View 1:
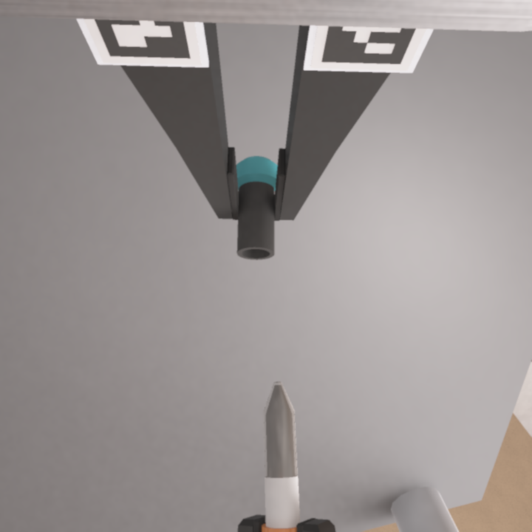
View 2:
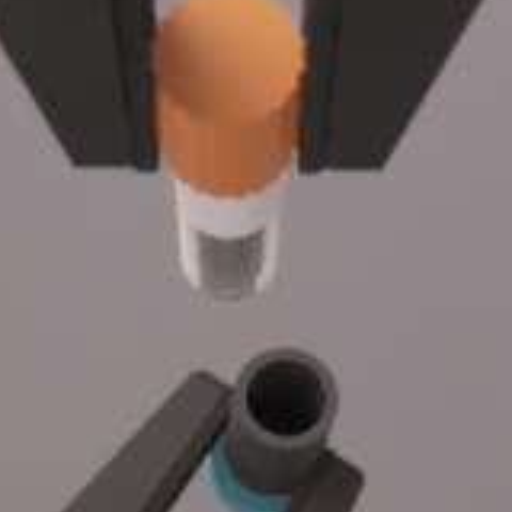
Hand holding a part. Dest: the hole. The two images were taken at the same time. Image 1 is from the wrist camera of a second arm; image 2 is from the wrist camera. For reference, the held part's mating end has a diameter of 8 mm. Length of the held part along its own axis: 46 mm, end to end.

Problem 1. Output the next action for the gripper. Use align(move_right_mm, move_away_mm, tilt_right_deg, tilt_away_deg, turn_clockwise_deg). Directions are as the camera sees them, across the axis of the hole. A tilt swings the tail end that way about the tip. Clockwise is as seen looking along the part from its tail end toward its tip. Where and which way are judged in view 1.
align(-6.3, 5.0, -2, 3, 0)
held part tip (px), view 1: (277, 382)
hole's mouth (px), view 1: (255, 253)
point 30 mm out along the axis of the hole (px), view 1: (254, 355)
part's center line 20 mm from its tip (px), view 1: (280, 465)
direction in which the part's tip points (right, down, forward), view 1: [-0.03, -0.94, 0.35]
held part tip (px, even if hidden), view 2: (229, 283)
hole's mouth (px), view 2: (286, 397)
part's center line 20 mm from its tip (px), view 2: (228, 200)
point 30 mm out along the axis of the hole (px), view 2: (312, 304)
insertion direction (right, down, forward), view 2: [-0.07, 0.31, 0.95]
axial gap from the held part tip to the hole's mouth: 37.4 mm
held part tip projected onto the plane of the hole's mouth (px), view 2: (211, 404)
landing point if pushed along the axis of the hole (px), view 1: (277, 248)
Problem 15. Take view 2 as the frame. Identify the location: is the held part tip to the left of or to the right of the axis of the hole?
left
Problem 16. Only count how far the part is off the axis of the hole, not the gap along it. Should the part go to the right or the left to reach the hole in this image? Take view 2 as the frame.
The right
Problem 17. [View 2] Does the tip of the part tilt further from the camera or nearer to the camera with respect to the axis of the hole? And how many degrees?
2° further
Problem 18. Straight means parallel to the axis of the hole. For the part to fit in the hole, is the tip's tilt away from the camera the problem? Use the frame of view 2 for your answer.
Yes
